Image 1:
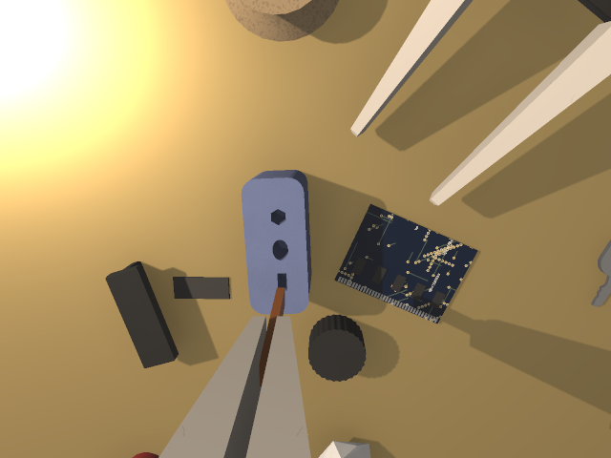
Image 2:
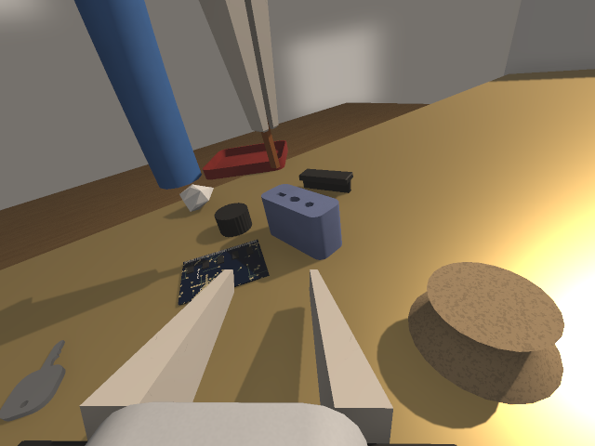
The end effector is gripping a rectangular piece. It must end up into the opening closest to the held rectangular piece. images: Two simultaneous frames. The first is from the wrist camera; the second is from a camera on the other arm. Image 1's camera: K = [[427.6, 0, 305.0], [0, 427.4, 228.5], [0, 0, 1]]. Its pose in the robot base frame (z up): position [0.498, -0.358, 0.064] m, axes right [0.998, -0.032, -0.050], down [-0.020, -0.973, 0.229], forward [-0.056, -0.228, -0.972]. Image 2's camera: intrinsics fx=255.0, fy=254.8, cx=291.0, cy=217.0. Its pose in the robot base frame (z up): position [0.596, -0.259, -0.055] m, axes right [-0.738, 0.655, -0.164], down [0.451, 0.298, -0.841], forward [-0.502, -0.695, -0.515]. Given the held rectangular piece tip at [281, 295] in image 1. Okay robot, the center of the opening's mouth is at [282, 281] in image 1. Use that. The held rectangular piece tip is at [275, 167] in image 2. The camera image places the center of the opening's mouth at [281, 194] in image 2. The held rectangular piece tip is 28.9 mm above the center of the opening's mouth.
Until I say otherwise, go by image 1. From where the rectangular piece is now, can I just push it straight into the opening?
No. Tilt the rectangular piece's tail end 6° toward the camera, pivoting on its tip. Roll it 2° counterclockwise, as seen from its tail end. Shift the rectangular piece 1 mm left and 4 mm away from the camera. Then push it straight in.
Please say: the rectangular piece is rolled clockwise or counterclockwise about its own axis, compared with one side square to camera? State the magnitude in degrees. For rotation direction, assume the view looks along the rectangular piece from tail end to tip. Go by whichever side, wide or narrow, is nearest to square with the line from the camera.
counterclockwise, 12°
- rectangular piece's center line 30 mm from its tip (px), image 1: [273, 330]
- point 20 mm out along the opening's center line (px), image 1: [278, 295]
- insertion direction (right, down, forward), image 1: [0.05, -0.23, 0.97]
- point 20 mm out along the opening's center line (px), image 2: [277, 174]
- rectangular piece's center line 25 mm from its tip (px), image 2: [267, 138]
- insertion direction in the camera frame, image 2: [0.16, 0.84, 0.52]
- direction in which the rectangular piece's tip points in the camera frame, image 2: [0.24, 0.87, 0.43]
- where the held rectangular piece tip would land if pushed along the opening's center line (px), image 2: [281, 196]
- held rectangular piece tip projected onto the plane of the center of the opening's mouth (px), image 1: [286, 275]
